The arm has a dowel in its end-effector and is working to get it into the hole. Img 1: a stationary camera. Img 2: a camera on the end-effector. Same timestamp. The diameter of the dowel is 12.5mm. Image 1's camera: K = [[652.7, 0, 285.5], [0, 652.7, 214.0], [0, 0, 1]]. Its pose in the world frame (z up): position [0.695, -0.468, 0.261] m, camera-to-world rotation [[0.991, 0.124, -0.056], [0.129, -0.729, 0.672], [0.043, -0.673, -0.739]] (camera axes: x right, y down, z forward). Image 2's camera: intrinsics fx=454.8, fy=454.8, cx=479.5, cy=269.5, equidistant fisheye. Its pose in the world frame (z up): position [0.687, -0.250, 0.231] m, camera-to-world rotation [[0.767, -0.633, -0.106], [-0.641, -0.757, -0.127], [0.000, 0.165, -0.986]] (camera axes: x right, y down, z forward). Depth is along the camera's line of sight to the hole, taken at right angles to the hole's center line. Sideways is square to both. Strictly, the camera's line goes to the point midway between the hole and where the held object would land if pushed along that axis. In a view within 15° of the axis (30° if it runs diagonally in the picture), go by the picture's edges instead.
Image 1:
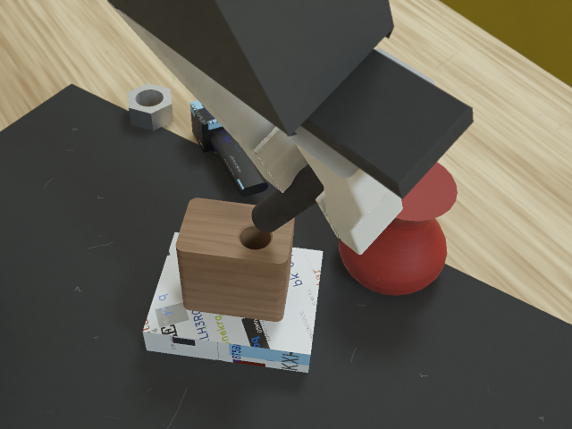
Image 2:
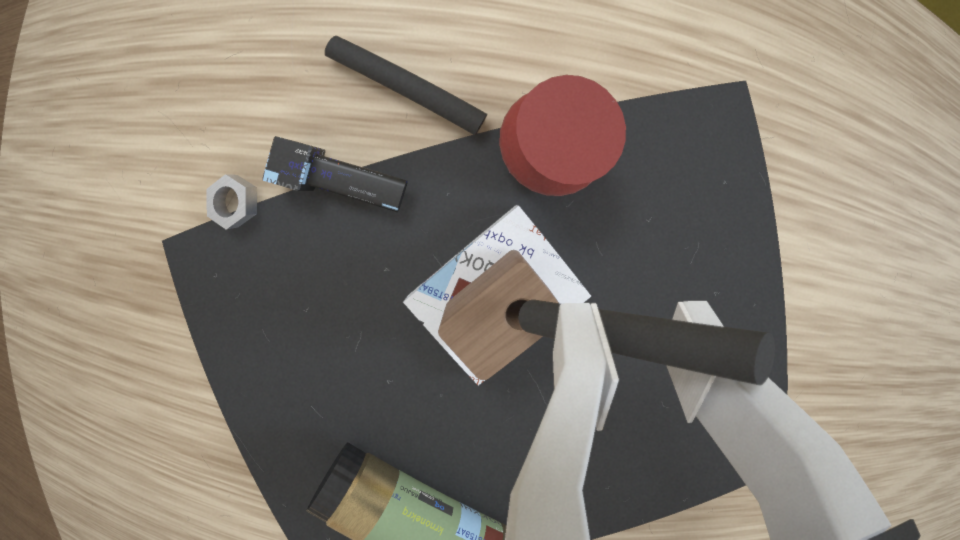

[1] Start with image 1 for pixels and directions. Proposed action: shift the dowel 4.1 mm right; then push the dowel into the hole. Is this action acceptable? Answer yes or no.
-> No. That move goes the wrong way. Swing the dowel's rear end 25 degrees left and 21 degrees away from the camera, pivoting on its tip. Move the dowel 4.1 mm left. Then guide it straight in.
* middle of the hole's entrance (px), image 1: (255, 236)
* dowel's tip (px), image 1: (265, 217)
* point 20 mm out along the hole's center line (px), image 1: (255, 202)
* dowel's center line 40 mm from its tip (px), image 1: (316, 180)
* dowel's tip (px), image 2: (532, 316)
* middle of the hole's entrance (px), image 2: (521, 315)
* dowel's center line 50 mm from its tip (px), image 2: (637, 336)
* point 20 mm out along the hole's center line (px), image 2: (526, 330)
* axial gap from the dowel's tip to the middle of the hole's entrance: 11.7 mm
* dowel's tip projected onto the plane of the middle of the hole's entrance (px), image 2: (528, 308)
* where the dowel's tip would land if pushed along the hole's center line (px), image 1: (265, 236)

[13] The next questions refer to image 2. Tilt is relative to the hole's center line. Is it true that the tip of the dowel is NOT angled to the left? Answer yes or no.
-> no
